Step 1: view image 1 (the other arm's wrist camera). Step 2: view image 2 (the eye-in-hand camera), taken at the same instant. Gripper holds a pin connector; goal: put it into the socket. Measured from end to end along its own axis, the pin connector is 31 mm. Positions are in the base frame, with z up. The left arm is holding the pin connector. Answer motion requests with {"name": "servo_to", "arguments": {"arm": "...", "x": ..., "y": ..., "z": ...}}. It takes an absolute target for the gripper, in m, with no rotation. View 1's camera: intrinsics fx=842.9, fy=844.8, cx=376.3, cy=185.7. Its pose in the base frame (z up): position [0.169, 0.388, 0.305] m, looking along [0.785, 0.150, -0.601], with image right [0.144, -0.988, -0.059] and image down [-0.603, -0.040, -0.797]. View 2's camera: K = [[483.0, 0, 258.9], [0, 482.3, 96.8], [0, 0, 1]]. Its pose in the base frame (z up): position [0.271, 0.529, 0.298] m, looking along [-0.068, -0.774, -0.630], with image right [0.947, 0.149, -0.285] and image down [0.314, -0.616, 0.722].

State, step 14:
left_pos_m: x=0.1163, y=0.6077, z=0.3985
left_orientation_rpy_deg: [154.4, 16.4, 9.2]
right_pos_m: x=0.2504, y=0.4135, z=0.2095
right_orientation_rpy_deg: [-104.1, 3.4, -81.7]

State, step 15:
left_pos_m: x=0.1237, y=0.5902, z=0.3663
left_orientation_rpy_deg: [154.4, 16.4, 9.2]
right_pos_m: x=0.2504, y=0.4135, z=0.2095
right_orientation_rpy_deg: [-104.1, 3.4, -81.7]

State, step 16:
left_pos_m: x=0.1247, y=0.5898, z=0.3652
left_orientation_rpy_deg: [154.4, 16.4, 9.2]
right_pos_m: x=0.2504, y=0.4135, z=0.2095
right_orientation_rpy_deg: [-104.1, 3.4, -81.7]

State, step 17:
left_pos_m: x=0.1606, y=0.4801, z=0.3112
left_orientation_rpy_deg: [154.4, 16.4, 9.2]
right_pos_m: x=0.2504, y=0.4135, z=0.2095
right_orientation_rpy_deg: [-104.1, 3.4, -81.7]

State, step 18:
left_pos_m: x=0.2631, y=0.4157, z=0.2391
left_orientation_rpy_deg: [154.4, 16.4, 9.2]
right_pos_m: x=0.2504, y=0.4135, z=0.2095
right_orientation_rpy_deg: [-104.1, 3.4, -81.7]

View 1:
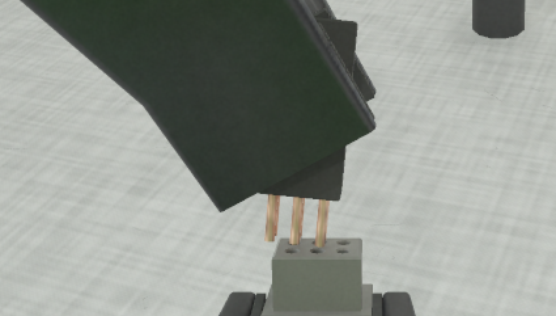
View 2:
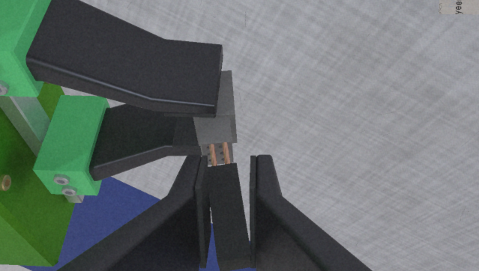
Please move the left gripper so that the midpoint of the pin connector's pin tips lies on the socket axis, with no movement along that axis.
{"name": "servo_to", "arguments": {"arm": "left", "x": 0.2630, "y": 0.4124, "z": 0.2392}}
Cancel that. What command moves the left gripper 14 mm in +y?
{"name": "servo_to", "arguments": {"arm": "left", "x": 0.2631, "y": 0.4297, "z": 0.2391}}
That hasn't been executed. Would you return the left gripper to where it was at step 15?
{"name": "servo_to", "arguments": {"arm": "left", "x": 0.1237, "y": 0.5902, "z": 0.3663}}
